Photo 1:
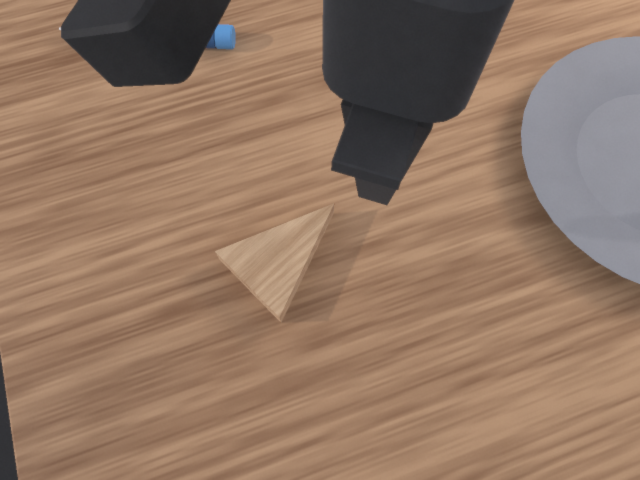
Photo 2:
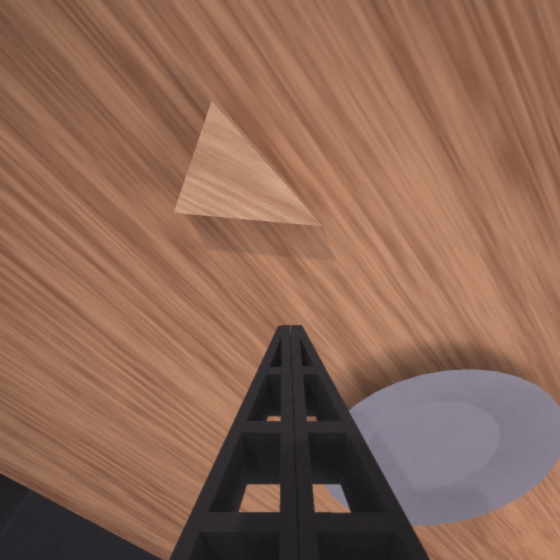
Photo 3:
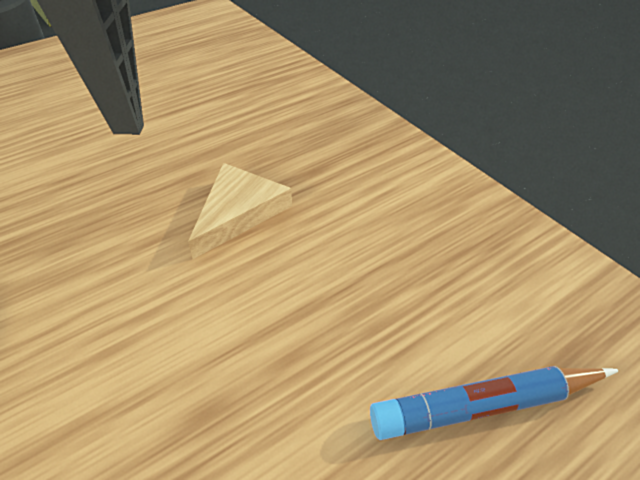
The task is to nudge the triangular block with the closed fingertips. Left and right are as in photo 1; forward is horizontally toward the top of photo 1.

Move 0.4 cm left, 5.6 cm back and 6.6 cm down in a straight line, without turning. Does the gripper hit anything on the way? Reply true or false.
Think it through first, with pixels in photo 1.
Path of the gripper's tip: (375, 193) to (360, 331)
Height above the table: 8.4 cm to 1.9 cm
Nothing is in the way.
Answer: false
